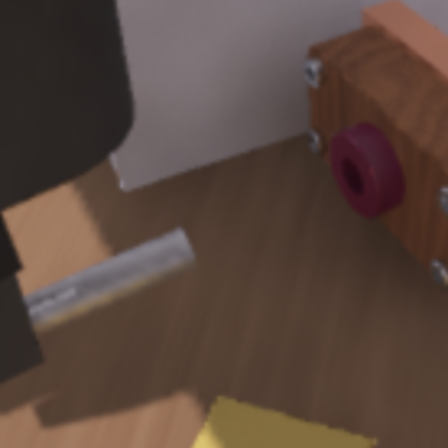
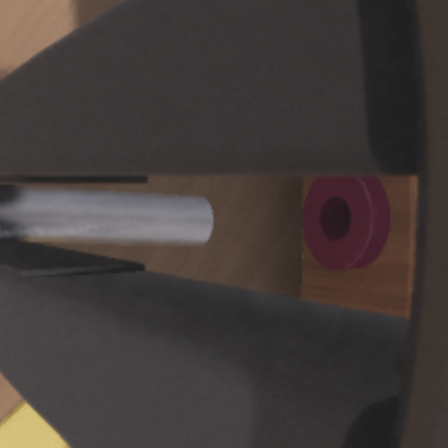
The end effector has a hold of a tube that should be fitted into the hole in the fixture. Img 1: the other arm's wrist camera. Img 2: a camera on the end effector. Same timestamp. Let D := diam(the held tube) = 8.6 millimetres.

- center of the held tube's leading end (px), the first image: x=187, y=248
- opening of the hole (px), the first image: x=352, y=176
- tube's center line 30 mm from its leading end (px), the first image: x=51, y=307
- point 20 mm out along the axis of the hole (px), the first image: x=271, y=211
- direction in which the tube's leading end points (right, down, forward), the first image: [0.87, -0.39, 0.31]
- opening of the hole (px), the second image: x=335, y=218
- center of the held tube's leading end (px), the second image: x=198, y=221
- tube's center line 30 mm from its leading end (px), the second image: x=53, y=215
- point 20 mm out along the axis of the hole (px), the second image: x=272, y=219
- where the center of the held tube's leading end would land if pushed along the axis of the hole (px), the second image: x=335, y=218
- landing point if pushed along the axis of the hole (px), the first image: x=352, y=176
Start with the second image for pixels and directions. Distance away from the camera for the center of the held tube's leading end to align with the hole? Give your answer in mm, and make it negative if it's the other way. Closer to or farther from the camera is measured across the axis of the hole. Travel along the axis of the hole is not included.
0.0
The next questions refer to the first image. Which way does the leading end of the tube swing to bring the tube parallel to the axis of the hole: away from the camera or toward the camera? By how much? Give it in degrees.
away, 2 degrees
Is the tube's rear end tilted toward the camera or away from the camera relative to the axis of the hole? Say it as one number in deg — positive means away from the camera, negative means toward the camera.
2
